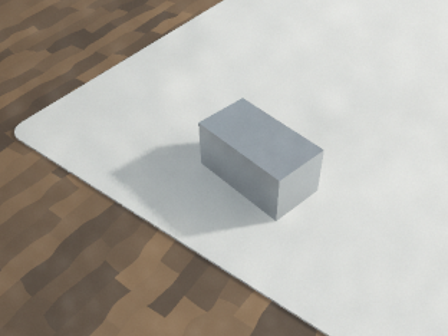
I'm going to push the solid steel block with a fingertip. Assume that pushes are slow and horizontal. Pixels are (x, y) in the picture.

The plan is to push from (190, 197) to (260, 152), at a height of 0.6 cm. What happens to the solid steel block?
It slides, and turns clockwise by about 60° (seen from above).
